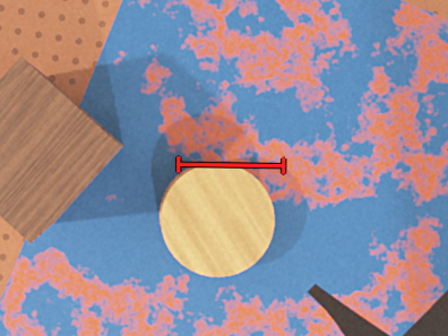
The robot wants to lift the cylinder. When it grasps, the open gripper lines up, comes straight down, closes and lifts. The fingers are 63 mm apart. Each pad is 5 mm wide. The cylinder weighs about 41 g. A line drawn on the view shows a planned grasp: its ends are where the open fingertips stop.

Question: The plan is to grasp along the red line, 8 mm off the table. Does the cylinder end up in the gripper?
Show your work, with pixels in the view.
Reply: Open fingertips: (178, 164) and (283, 165)
Way in: clear.
The fingers overlap it by 13 mm from their tips.
They only catch its edge, so the first finger pushes it aside.
Answer: No.
